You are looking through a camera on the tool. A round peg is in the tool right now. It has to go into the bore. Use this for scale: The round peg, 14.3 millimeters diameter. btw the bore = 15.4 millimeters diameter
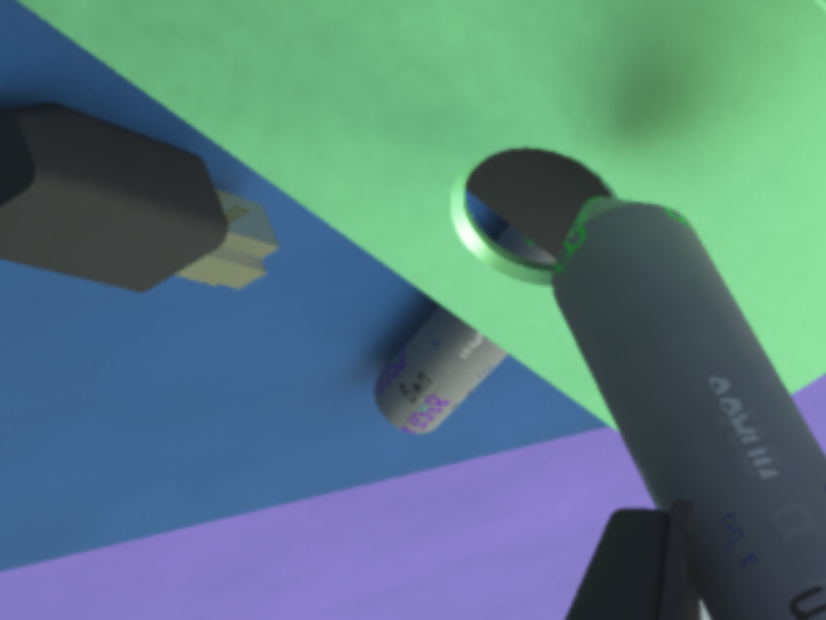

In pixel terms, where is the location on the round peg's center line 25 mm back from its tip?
(689, 386)
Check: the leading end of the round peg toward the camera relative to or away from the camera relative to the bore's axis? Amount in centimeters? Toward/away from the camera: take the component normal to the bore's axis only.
0.71 cm toward
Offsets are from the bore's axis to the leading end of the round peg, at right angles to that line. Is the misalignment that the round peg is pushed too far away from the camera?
No
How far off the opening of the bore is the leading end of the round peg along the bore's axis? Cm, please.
0.50 cm
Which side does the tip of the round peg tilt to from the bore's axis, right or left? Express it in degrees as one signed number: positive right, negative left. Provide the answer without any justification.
-25
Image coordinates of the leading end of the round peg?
(597, 212)
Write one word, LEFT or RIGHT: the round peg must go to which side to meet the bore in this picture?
LEFT
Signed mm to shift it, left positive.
5.2 mm
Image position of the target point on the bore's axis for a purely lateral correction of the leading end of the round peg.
(531, 253)
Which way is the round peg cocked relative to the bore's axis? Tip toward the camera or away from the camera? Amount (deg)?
9° away
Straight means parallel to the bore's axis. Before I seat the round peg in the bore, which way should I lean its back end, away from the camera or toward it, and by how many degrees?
Away from the camera, by 9 degrees.
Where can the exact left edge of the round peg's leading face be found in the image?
(579, 212)
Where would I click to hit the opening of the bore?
(539, 219)
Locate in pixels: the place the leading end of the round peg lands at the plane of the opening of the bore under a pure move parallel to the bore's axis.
(604, 178)
